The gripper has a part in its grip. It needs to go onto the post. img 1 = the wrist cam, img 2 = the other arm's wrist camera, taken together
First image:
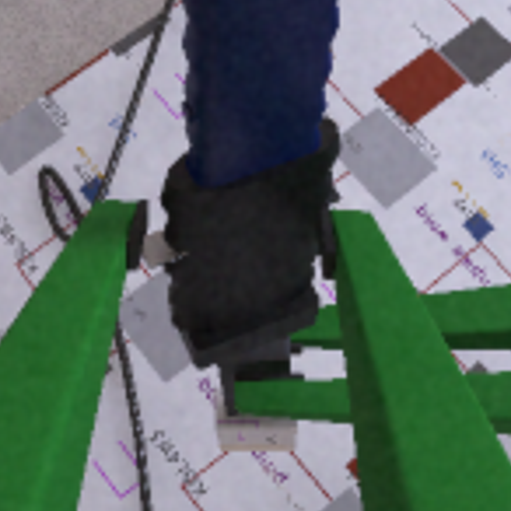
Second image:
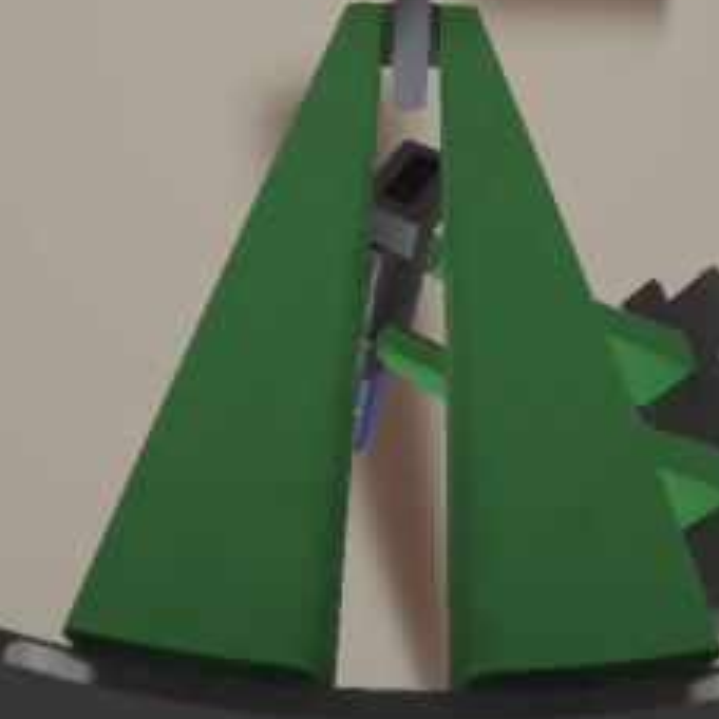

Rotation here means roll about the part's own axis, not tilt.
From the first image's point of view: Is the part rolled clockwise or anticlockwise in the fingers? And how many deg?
Anticlockwise, 26°

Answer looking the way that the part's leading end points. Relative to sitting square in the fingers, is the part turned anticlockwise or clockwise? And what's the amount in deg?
Anticlockwise, 26°

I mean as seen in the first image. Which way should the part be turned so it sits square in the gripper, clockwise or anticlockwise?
Clockwise
